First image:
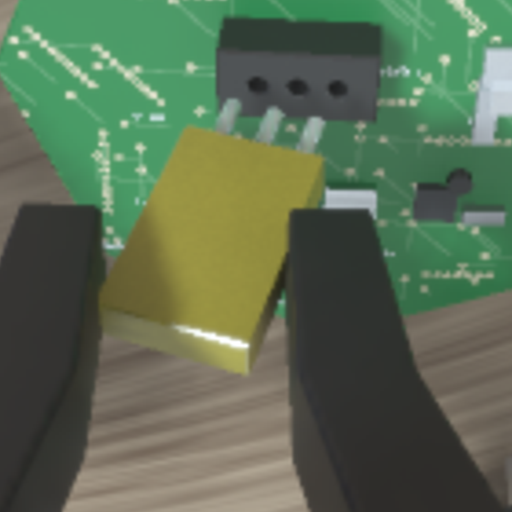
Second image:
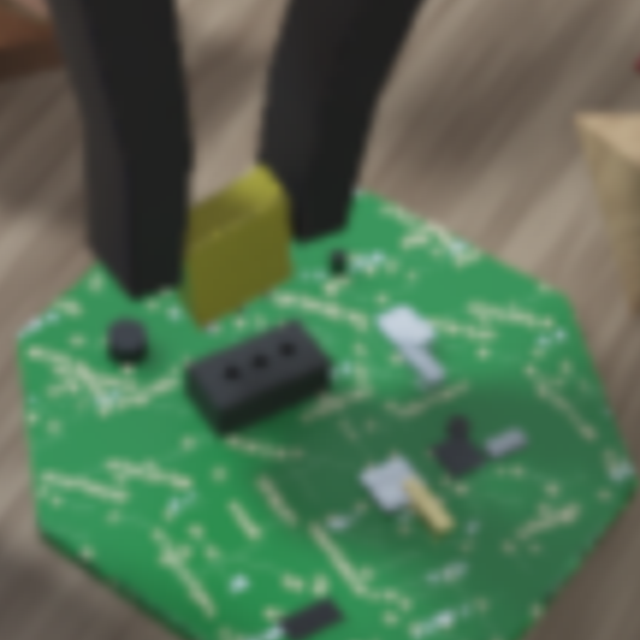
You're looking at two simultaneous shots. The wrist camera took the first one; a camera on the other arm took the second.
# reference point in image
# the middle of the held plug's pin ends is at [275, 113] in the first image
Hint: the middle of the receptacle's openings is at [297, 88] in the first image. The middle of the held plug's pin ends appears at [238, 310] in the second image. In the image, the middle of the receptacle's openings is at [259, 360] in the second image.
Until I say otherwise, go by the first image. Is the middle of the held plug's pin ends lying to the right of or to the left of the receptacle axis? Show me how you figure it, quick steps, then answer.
Tip at [275, 113], receptacle at [297, 88]
Gap along the axis ≈ 9.8 mm
Pushed straight in, it lands at [280, 66]
Its miss has a component of 19.2 px left
Scale that way ≈ 7.98 px/mm
Offset = 19.2 / 7.98 = 2.4 mm
Answer: Left
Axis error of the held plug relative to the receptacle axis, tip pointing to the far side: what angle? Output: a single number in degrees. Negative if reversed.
-11
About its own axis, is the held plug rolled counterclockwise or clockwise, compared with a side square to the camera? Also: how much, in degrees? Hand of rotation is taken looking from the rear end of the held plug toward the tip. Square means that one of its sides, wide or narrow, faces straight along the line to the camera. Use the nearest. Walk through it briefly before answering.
Across its tip, its midline runs from [227, 102] to [324, 123]
Square to the camera, that would run from [228, 93] to [321, 133]
So it's rolled about 16° counterclockwise
Answer: Counterclockwise, 16 degrees
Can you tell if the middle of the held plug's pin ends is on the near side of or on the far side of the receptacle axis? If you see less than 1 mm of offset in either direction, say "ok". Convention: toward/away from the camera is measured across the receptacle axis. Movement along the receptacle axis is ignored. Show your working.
The first image: tip at [275, 113], receptacle at [297, 88]
The second image: tip at [238, 310], receptacle at [259, 360]
Let g be the gap along the axis, d the offset away from the first image's camera, and s the offset to the right in the first image
s ≈ -2.4 mm
In the first image it looks 3.1 mm out along the axis: 0.59 g + 0.81 d + 0.01 s = 3.1
In the second image it looks 7.4 mm out along the axis: 0.64 g - 0.65 d + 0.42 s = 7.4
Solving: g = 9.8 mm, d = -3.3 mm
Answer: Near side
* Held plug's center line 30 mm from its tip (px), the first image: [183, 313]
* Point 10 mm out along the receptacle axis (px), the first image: [292, 137]
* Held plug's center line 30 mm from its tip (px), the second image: [225, 220]
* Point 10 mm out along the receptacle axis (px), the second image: [263, 319]
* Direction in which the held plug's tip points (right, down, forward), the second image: [0.23, 0.49, 0.84]
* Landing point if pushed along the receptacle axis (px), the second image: [235, 351]
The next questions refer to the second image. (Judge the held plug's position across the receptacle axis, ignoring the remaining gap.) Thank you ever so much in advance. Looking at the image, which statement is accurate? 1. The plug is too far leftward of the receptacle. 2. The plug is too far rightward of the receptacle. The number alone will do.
1
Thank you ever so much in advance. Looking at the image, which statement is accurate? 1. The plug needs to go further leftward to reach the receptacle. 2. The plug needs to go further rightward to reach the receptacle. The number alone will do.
2
